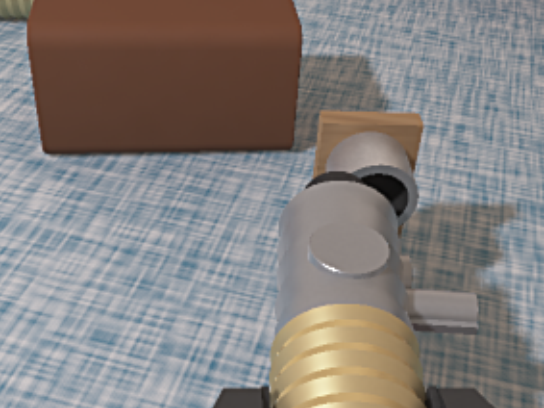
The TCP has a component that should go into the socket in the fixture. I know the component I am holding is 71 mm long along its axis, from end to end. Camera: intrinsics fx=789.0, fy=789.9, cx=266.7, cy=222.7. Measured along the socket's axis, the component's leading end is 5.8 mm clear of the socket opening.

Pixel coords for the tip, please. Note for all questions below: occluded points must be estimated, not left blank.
(336, 198)
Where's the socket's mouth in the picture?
(375, 201)
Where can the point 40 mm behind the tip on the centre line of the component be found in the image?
(345, 373)
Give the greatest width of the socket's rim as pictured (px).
68 px
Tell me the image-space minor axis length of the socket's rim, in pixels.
52 px
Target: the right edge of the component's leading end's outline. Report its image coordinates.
(368, 192)
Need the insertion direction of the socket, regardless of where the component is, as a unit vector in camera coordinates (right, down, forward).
[-0.05, -0.62, 0.78]
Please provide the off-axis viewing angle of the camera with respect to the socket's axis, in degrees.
38.4°
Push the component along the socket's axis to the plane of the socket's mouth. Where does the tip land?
(332, 179)
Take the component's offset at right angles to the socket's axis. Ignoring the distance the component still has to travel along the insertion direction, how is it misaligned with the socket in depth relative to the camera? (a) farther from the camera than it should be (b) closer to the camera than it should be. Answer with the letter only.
b
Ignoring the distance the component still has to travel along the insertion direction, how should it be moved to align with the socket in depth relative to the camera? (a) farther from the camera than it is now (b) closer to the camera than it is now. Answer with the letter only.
a
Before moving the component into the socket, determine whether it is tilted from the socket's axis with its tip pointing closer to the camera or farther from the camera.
Farther
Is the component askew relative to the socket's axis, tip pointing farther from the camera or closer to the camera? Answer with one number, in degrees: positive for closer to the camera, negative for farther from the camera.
-1.7
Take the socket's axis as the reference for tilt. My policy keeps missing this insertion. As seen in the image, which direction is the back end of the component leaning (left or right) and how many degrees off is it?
Left, 4.5 degrees
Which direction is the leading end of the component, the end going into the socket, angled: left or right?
right
